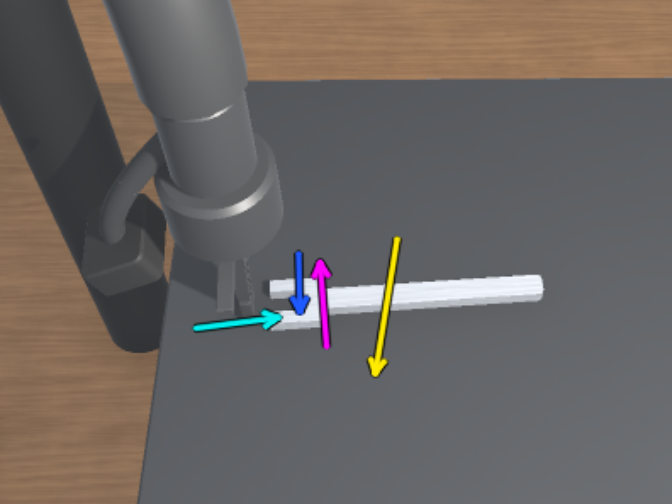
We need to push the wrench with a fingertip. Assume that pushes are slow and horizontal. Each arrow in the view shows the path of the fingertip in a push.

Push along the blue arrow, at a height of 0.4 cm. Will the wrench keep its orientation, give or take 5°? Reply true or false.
false
